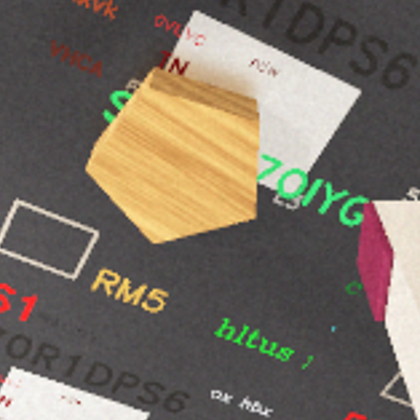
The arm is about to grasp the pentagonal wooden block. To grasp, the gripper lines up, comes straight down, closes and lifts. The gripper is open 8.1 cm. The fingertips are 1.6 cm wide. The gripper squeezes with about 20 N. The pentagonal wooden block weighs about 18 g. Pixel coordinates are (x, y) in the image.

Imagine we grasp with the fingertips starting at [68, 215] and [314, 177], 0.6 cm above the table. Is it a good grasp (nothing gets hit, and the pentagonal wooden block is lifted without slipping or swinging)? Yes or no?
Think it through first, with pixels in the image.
Way in: clear.
The fingers overlap it by 1.0 cm from their tips.
Width at the pads: 4.2 cm
Once gripped, the pads press on it about 20° from head-on.
Weight: about 18 g
Center of mass: [182, 157], 1.7 cm horizontally from the middle of where it's gripped
The pads can hold that.
Answer: Yes
